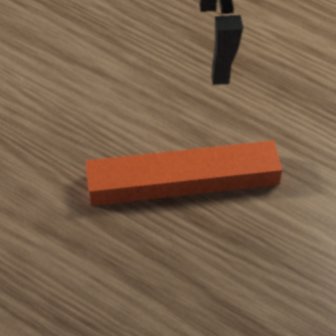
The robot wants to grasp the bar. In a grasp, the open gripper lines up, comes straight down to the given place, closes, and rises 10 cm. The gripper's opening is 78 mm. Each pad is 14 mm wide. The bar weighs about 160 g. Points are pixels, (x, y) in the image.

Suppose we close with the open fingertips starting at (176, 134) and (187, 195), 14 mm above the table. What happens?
It's held firmly, and lifts cleanly.
